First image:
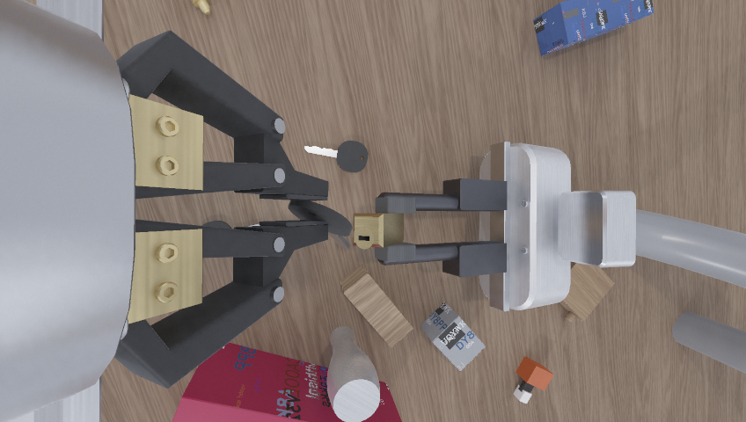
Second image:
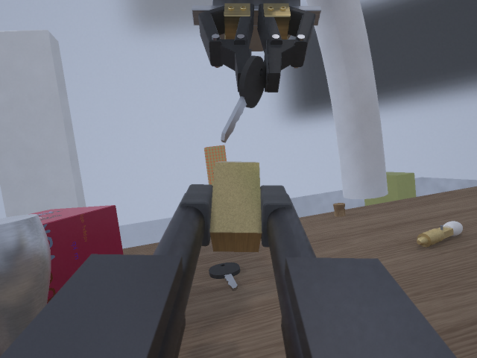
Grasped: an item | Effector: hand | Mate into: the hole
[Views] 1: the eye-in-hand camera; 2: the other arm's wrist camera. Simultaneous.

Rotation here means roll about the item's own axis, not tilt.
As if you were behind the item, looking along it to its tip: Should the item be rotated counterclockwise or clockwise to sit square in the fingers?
Counterclockwise

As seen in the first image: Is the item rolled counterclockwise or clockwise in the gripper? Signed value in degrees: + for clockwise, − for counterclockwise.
17

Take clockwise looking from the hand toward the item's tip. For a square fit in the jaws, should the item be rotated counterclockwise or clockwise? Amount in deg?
17 deg counterclockwise
